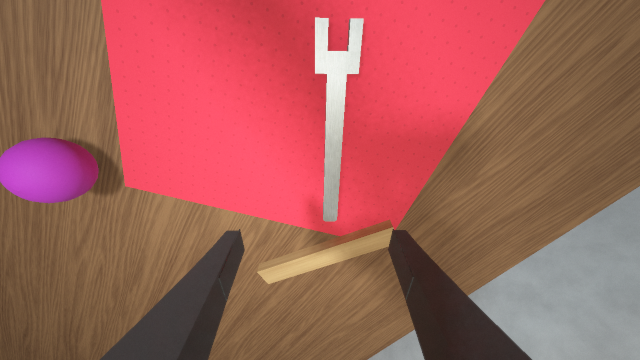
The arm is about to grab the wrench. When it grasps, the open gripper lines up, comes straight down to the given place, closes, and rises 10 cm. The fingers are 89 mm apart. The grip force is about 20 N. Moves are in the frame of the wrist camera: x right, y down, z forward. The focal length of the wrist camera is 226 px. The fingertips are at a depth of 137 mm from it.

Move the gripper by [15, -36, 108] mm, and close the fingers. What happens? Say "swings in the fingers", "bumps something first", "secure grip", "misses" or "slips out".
secure grip
